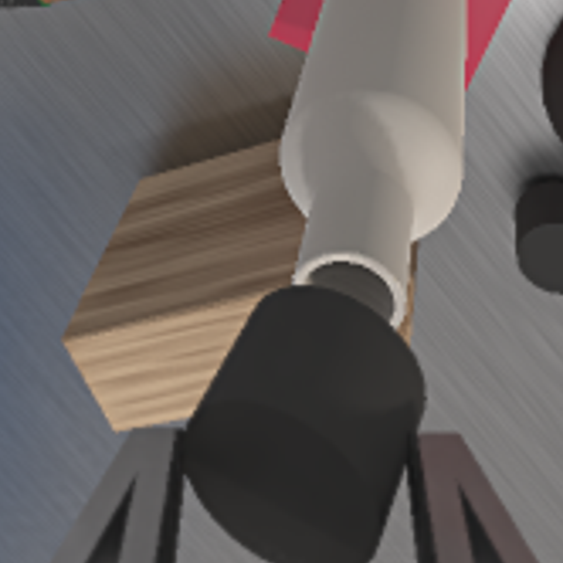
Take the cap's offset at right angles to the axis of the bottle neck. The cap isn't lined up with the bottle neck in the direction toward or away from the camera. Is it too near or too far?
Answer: Too near

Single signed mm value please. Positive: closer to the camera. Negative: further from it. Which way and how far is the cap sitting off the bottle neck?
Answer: 12.8

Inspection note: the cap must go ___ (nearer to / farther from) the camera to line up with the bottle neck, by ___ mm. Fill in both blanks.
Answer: Farther from, 12.8 mm

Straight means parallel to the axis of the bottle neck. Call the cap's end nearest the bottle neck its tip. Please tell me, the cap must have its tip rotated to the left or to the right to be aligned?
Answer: To the left.

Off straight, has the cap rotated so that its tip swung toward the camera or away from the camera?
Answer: Toward the camera

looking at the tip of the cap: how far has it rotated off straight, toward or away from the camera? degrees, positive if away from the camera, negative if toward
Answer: -3°
